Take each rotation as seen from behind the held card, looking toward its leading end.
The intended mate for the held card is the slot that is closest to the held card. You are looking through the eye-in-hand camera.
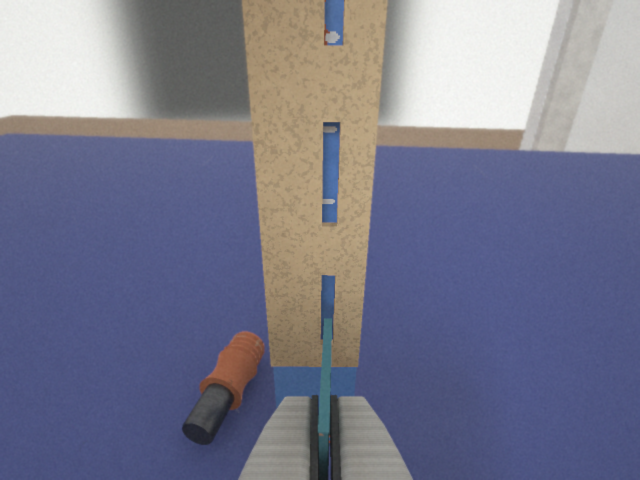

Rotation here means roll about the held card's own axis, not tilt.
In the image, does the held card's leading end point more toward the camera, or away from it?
away
